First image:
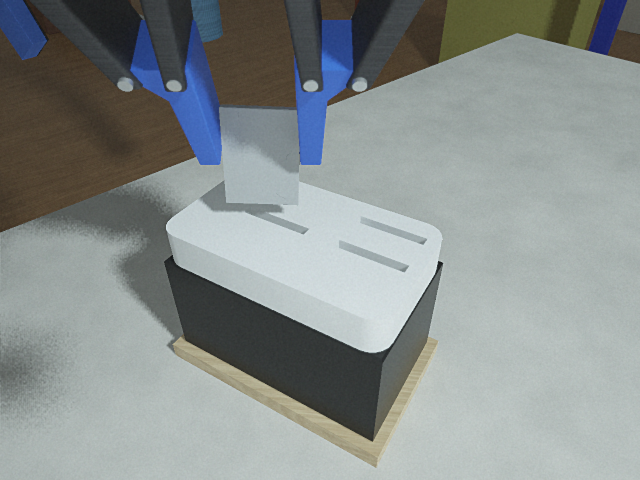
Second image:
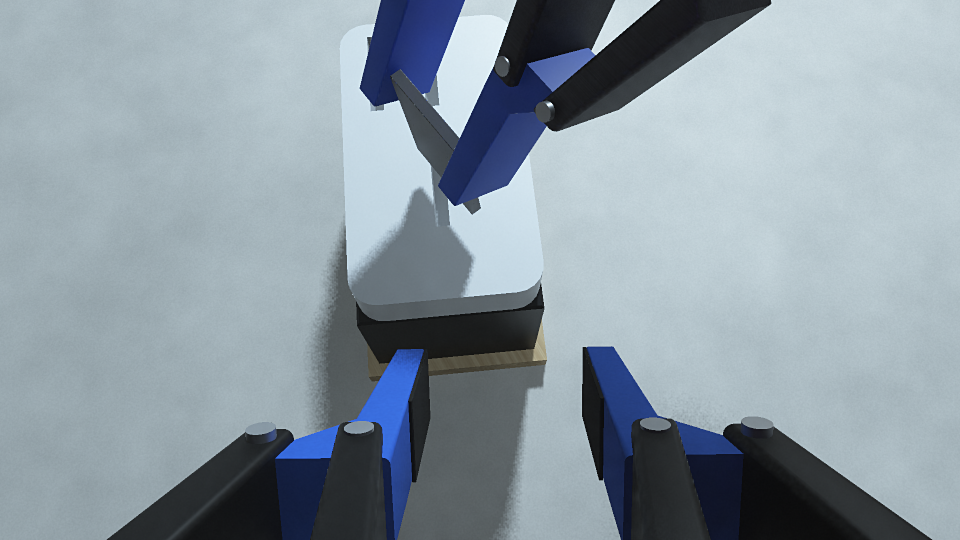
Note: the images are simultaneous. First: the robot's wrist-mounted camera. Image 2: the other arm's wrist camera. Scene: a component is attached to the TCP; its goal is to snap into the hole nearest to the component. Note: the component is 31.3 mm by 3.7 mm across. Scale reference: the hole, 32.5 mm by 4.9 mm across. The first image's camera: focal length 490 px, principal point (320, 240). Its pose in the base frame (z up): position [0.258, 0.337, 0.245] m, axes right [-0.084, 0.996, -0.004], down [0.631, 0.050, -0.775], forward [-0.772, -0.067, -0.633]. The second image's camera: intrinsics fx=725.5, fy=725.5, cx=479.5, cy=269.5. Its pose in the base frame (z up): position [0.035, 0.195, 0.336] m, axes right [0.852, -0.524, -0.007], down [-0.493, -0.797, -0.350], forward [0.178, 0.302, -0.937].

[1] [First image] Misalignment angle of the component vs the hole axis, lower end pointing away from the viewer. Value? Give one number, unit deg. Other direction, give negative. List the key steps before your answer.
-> If it were straight, the component would be seen about 55° from end-on
It's seen about 60° from end-on
Its top leans 60 - 55 = 5° away from the viewer, so its lower end points toward the viewer
So: -5

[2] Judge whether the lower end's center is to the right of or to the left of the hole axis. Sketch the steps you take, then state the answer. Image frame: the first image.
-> Lower end at (262, 202), hole at (276, 220)
Gap along the axis ≈ 10.7 mm
Pushed straight in, it lands at (264, 221)
Its miss has a component of 11.7 px to the left
Scale that way ≈ 2.22 px/mm
Offset = 11.7 / 2.22 = 5.3 mm
So: Left

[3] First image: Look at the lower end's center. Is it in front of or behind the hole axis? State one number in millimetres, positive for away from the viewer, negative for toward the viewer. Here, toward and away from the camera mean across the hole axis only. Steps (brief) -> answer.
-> The first image: lower end at (262, 202), hole at (276, 220)
The second image: lower end at (448, 178), hole at (439, 183)
Let g be the gap along the axis, d the offset away from the first image's camera, and s the offset to the right in the first image
s ≈ -5.3 mm
In the first image it looks 8.3 mm out along the axis: 0.8 g + 0.6 d + 0.01 s = 8.3
In the second image it looks 1.3 mm out along the axis: 0.46 g - 0.52 d + 0.72 s = 1.3
Solving: g = 10.7 mm, d = -0.4 mm
So: -0.4

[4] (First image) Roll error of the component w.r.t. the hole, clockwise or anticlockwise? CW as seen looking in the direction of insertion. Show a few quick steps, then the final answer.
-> Across its lower end, its midline runs from (226, 200) to (298, 203)
Matched to the hole, that would run from (234, 192) to (292, 212)
So it's rolled about 31° anticlockwise
So: Anticlockwise

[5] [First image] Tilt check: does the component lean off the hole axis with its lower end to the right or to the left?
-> Left

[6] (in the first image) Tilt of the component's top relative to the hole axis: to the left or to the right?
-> Right

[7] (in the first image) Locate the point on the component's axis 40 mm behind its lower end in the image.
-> (260, 113)

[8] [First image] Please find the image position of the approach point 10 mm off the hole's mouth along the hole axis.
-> (274, 202)

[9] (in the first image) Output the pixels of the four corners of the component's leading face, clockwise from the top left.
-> (227, 198), (298, 201), (298, 205), (226, 203)

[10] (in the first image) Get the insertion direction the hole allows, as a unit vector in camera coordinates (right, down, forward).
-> [0.00, 0.77, 0.63]

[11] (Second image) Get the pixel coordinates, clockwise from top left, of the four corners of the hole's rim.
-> (428, 142), (442, 141), (450, 225), (435, 226)

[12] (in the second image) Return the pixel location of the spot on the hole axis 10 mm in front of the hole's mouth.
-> (437, 169)

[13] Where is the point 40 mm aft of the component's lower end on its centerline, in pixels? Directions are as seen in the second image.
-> (427, 113)

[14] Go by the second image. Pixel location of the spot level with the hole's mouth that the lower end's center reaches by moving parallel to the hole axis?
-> (450, 192)
